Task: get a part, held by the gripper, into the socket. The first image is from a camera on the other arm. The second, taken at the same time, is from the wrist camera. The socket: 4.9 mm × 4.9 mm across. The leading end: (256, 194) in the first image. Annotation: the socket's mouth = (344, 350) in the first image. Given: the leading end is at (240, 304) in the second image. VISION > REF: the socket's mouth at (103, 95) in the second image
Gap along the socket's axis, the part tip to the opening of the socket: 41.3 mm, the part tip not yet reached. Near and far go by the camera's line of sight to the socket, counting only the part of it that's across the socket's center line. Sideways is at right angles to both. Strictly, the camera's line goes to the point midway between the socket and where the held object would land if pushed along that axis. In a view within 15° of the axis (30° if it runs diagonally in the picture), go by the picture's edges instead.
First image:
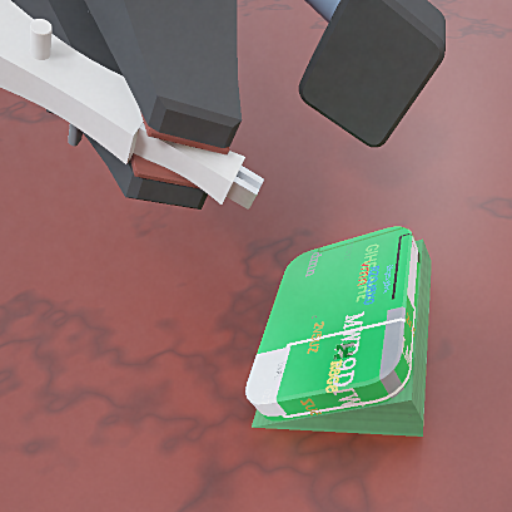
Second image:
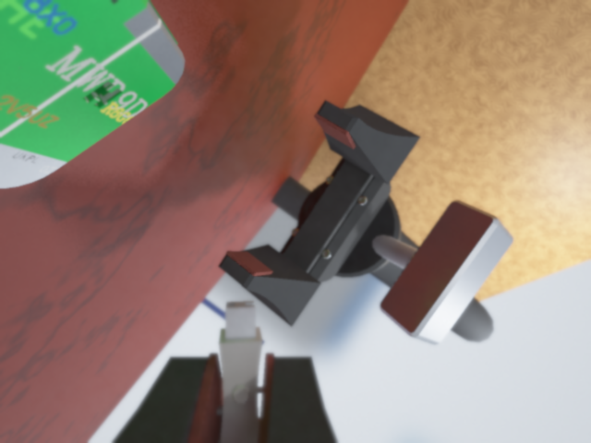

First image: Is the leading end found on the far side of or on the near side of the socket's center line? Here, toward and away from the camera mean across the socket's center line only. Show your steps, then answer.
The first image: leading end at (256, 194), socket at (344, 350)
The second image: leading end at (240, 304), socket at (103, 95)
Let g be the gap along the axis, d the offset away from the first image's camera, and s the offset to the right in the first image
s ≈ 1.4 mm
In the first image it looks 34.1 mm out along the axis: 0.78 g + 0.62 d = 34.1
In the second image it looks 34.1 mm out along the axis: 0.86 g - 0.37 d - 0.34 s = 34.1
Solving: g = 41.4 mm, d = 2.9 mm
So: Far side
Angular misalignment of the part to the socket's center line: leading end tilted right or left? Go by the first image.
Right
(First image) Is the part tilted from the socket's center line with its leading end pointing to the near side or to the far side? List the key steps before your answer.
If it were straight, the part would be seen about 70° from end-on
It's seen about 88° from end-on
Its tail end leans 88 - 70 = 18° to the far side, so its leading end points to the near side
So: Near side
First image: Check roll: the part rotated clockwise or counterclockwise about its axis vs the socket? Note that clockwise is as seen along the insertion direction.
Clockwise
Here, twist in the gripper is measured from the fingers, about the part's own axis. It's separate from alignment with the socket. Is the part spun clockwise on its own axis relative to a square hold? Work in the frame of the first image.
Yes
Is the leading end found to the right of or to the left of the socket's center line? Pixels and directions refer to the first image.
Right
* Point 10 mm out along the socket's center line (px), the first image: (325, 321)
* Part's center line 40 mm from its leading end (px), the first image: (32, 62)
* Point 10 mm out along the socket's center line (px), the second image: (137, 144)
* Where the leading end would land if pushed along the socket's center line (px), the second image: (92, 88)
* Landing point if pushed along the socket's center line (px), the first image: (345, 341)
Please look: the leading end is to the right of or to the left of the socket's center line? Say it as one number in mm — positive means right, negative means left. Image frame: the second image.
-0.9
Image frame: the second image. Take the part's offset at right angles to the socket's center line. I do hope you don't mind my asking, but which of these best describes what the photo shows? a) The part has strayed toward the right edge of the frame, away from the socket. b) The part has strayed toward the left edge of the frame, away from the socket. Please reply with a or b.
b
